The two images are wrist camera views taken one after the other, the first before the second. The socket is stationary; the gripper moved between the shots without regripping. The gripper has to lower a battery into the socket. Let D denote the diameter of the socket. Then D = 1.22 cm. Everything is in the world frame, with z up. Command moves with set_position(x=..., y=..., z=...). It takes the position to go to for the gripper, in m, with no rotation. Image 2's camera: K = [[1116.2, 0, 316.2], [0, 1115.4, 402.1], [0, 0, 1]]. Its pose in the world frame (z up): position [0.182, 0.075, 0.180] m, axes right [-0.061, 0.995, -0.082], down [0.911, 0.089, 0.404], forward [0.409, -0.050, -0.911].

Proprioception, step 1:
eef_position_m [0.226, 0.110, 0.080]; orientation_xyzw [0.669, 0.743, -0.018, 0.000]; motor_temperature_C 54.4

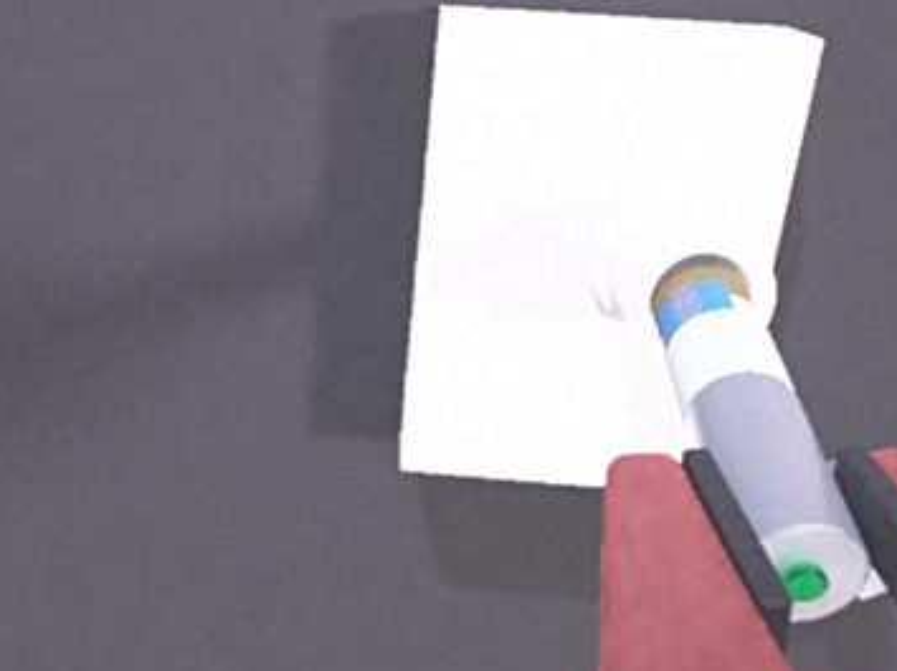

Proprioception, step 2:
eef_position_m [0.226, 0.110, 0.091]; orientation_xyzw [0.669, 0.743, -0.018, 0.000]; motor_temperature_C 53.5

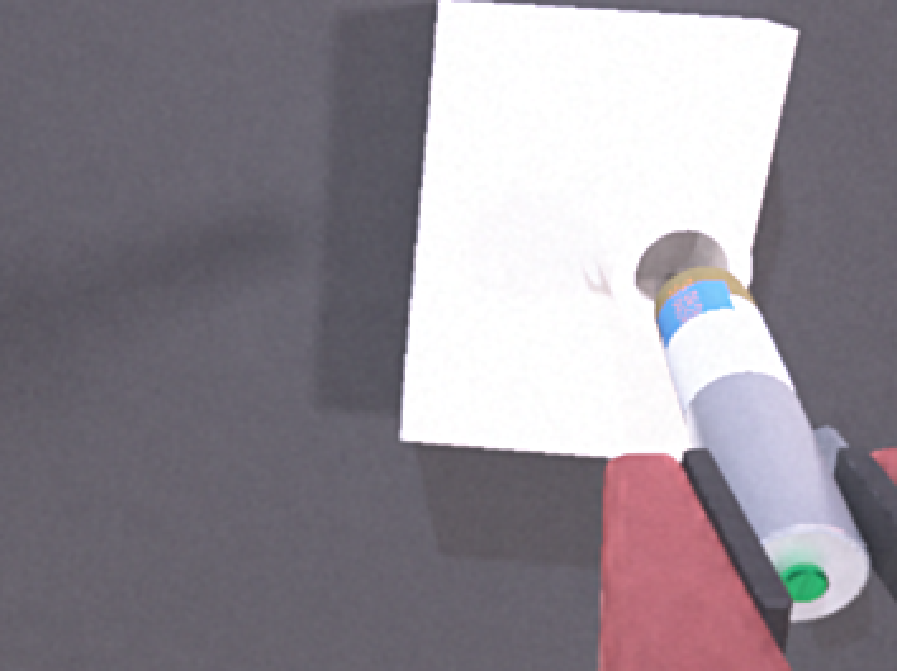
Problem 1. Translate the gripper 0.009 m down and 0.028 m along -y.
set_position(x=0.226, y=0.082, z=0.082)

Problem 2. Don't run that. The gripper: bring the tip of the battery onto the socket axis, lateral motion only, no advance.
set_position(x=0.228, y=0.112, z=0.091)

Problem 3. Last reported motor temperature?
53.5 C
